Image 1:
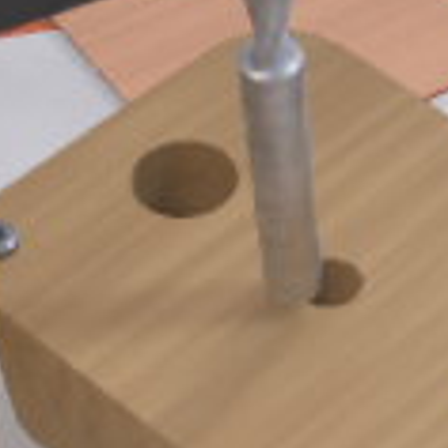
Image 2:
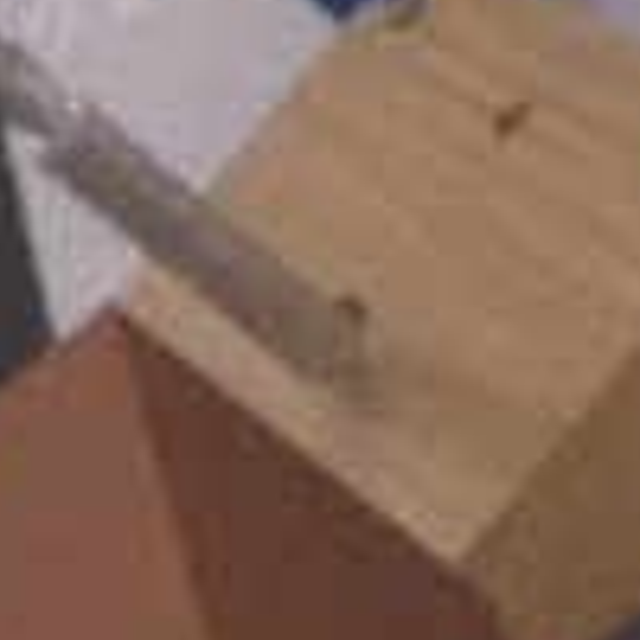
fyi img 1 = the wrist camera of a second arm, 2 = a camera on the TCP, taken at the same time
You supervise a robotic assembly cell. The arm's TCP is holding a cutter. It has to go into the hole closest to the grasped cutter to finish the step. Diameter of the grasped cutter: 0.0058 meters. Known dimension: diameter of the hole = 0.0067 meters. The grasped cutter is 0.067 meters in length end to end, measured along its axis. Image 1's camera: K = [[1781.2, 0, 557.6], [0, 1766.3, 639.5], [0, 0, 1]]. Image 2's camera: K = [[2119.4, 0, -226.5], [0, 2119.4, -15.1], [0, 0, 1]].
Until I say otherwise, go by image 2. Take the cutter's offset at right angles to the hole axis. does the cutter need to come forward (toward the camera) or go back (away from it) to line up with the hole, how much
back, 3.9 mm
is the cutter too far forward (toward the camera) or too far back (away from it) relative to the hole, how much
too far forward, 3.9 mm
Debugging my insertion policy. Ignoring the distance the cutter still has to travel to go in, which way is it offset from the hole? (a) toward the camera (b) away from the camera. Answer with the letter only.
a
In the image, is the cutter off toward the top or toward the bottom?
Bottom
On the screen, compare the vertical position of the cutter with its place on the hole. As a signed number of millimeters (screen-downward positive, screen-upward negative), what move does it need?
-1.1 mm
